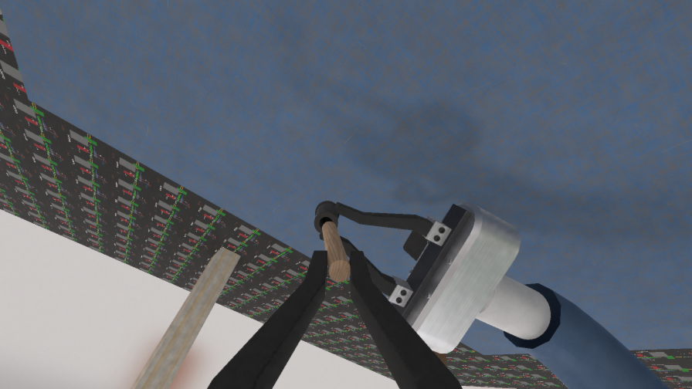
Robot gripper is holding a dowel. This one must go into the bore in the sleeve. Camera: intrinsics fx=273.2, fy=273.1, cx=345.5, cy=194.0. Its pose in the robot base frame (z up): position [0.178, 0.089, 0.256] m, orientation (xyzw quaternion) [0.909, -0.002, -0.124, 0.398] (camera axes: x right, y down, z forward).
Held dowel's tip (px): (329, 228)
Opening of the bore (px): (326, 223)
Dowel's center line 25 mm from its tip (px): (331, 238)
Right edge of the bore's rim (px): (332, 224)
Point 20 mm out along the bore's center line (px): (324, 231)
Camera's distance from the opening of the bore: 21.5 cm
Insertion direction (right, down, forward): [-0.03, -0.19, 0.98]
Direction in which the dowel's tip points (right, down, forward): [-0.12, -0.13, 0.98]
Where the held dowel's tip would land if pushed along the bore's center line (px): (329, 223)
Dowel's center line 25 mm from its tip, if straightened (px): (328, 240)

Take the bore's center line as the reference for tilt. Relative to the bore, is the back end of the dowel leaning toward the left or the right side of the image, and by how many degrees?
Toward the right side, 5 degrees

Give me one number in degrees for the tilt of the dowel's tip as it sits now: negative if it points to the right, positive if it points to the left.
+5°

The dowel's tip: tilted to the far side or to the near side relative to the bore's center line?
Far side

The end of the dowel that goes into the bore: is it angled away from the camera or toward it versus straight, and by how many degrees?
Away from the camera, 4°

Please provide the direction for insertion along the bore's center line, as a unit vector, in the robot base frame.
[-0.27, -0.57, -0.77]

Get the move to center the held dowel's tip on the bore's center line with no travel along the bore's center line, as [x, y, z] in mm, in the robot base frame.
[-2.8, 0.1, 0.9]

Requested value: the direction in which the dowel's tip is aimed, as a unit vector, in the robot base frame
[-0.36, -0.61, -0.71]
